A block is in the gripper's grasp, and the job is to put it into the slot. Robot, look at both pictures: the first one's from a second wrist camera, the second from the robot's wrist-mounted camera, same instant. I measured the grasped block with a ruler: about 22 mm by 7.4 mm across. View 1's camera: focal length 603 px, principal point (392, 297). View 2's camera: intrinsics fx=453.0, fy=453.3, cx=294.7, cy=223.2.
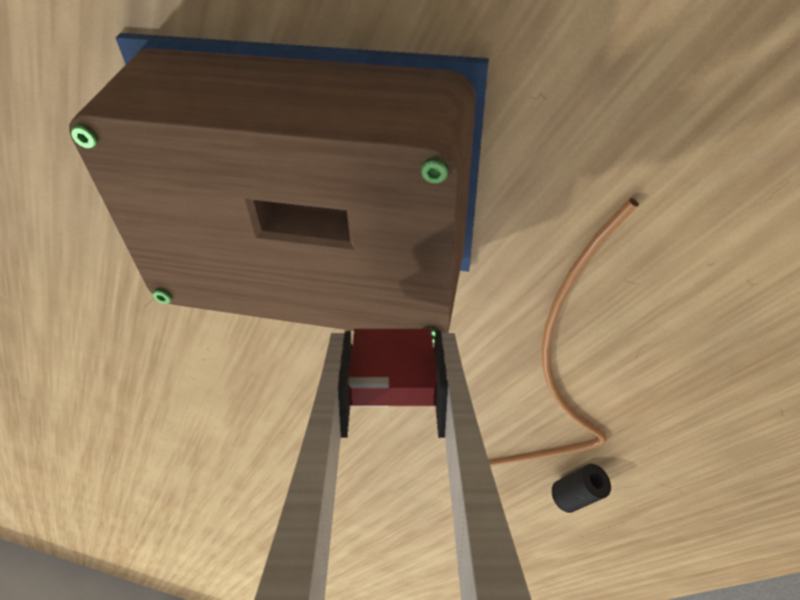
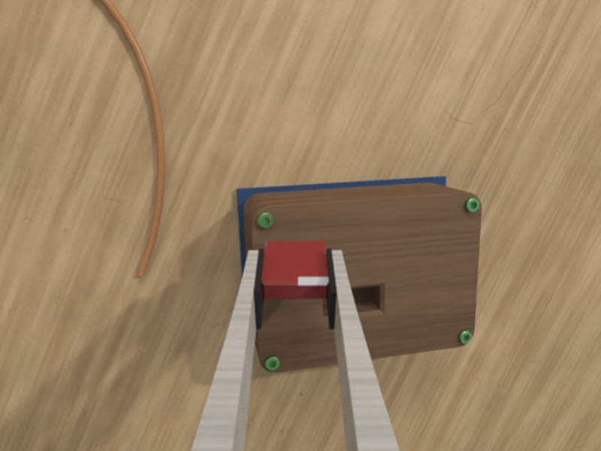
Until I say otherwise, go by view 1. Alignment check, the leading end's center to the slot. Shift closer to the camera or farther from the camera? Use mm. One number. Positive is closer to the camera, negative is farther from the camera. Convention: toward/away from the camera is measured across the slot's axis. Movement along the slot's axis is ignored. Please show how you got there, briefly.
View 1: leading end at (392, 337), slot at (300, 224)
View 2: leading end at (295, 247), slot at (352, 302)
Let g be the gap along the axis, d the offset away from view 1's camera, and s the offset to the right in view 1
s ≈ 34.1 mm
In view 1 it looks 18.2 mm out along the axis: 0.73 g + 0.68 d - 0.1 s = 18.2
In view 2 it looks -29.3 mm out along the axis: 0.48 g - 0.5 d - 0.72 s = -29.3
Solving: g = 11.0 mm, d = 20.0 mm
Answer: 20.0
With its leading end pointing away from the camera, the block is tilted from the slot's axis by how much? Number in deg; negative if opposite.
21
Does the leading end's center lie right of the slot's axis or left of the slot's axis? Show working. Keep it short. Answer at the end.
Leading end at (392, 337), slot at (300, 224)
Gap along the axis ≈ 10.9 mm
Pushed straight in, it lands at (400, 308)
Its miss has a component of 121.1 px right
Scale that way ≈ 3.55 px/mm
Offset = 121.1 / 3.55 = 34.1 mm
Answer: Right
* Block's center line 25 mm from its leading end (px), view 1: (392, 394)
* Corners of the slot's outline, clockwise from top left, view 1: (251, 203), (345, 213), (349, 245), (259, 234)
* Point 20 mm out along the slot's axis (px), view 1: (276, 278)
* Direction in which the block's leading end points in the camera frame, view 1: [0.00, -0.51, 0.86]
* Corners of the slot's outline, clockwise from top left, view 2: (323, 293), (381, 286), (381, 311), (323, 318)
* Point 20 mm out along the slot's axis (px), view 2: (369, 321)
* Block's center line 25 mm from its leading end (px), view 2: (295, 289)
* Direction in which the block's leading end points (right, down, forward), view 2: [0.00, -0.51, 0.86]
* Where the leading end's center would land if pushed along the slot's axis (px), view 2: (289, 240)
